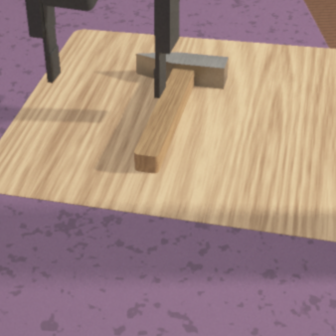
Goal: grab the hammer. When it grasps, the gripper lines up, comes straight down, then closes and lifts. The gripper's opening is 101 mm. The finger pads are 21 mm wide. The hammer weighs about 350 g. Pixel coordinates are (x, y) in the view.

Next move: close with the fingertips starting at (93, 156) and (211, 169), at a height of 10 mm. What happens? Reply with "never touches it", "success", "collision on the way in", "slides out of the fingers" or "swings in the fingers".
swings in the fingers
